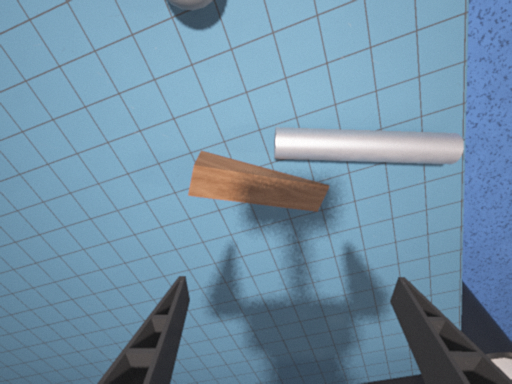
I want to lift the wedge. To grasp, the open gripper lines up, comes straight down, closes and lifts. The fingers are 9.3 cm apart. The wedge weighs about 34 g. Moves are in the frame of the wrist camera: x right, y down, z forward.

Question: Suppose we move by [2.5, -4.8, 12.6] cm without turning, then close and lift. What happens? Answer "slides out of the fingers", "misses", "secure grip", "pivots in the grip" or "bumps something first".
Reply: bumps something first
